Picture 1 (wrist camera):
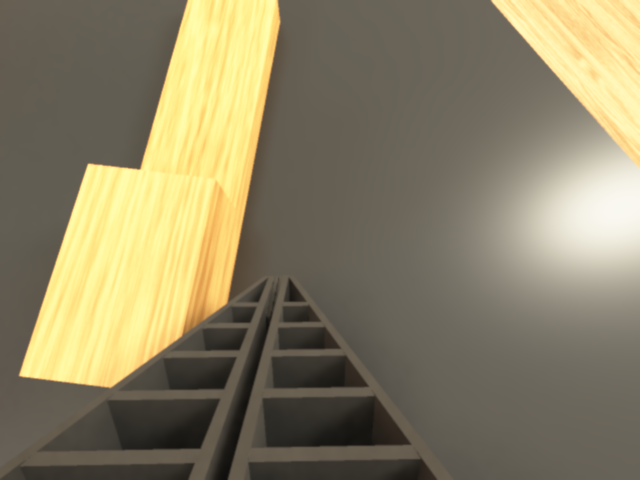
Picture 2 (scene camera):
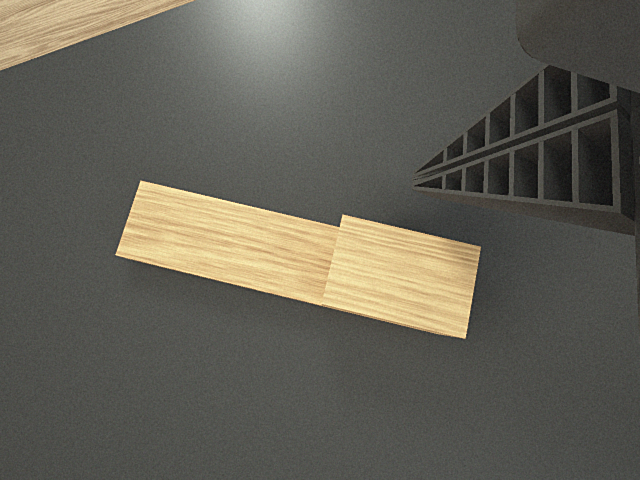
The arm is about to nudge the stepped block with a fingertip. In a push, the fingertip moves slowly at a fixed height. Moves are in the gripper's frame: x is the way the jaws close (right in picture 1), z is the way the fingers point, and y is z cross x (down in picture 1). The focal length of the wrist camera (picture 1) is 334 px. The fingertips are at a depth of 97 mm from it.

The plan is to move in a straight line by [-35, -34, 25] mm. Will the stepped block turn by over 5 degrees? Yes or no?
No

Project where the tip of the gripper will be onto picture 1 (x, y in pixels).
[173, 166]

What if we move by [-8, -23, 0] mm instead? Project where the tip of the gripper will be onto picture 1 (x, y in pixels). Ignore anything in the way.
[244, 220]

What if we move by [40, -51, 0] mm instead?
[443, 105]
